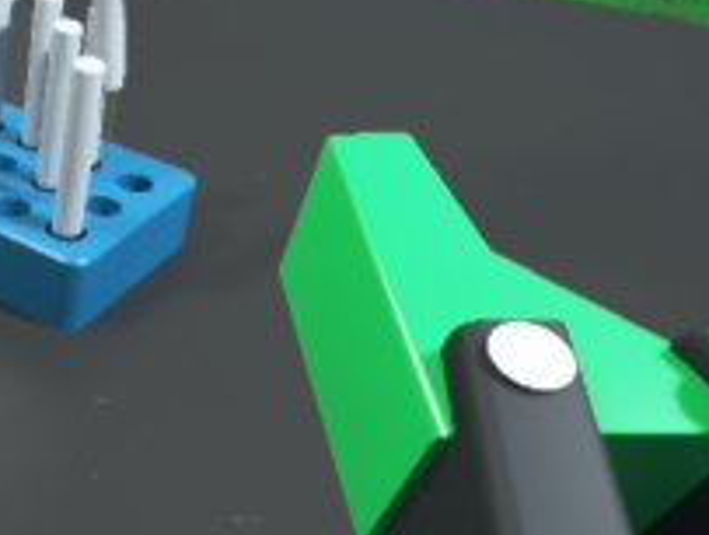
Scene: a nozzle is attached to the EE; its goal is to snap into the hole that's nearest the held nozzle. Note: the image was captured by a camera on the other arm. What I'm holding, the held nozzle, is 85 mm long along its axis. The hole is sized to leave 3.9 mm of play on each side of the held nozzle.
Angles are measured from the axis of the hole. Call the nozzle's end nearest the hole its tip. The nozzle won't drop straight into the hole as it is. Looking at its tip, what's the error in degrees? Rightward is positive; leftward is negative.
+7°
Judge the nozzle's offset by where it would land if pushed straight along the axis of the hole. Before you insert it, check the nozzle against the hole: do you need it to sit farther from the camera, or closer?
Farther
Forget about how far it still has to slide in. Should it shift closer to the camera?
No
